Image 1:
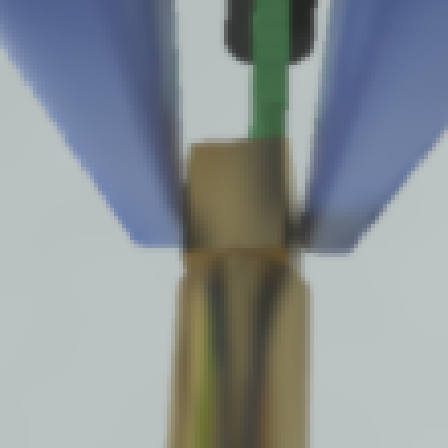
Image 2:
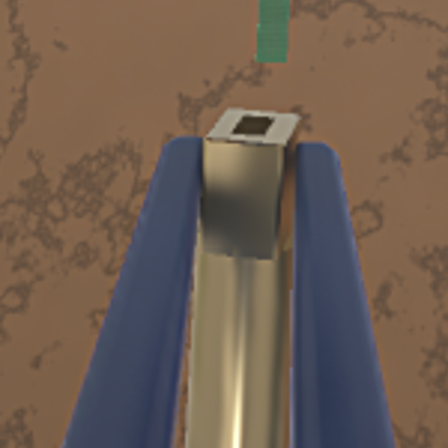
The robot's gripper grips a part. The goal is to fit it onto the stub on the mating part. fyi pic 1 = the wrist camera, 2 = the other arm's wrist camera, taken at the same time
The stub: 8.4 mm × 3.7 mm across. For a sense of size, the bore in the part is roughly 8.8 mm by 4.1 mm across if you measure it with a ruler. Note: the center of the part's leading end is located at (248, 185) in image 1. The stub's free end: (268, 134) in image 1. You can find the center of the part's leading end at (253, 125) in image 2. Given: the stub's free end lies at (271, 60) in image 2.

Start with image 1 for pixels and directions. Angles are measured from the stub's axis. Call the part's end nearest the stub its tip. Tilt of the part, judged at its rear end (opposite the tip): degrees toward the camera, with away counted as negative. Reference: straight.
-9°

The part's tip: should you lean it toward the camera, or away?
away
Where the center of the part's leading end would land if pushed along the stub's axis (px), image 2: (256, 59)
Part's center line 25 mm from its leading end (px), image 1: (239, 409)
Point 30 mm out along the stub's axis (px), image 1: (262, 357)
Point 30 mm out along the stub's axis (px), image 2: (258, 325)

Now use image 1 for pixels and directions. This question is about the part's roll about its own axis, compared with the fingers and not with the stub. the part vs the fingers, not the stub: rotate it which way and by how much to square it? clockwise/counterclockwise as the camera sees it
clockwise, 9°
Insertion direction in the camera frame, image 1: [0.00, -0.61, 0.79]
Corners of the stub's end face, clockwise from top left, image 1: (250, 100), (288, 102), (285, 167), (248, 165)

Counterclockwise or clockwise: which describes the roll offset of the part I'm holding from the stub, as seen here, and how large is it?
Counterclockwise, 9°.
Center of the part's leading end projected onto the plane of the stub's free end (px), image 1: (250, 134)
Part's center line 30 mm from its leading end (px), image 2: (240, 380)

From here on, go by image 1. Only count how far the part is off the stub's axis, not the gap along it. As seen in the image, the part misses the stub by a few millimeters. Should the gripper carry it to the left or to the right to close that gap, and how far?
To the right, 2 mm

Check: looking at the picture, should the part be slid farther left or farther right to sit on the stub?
Farther right
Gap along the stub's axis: 0.8 cm

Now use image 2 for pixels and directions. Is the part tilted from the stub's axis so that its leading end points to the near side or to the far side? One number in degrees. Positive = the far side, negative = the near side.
-9

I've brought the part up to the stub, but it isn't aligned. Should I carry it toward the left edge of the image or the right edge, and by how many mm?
The right edge, 2 mm

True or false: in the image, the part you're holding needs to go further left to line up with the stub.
False
